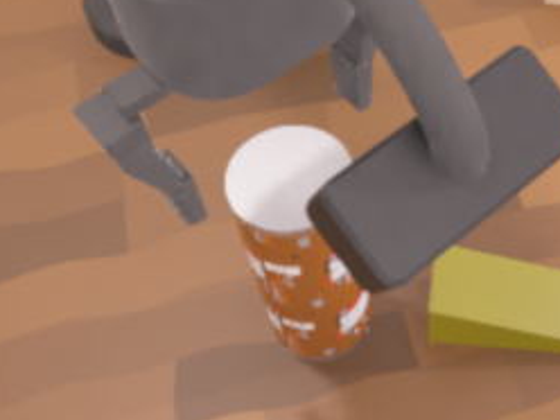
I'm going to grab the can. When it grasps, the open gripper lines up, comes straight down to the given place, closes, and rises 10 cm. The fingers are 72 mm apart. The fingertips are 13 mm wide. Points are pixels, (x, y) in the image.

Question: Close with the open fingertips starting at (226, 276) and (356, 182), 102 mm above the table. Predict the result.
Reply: It's held firmly, and lifts cleanly.
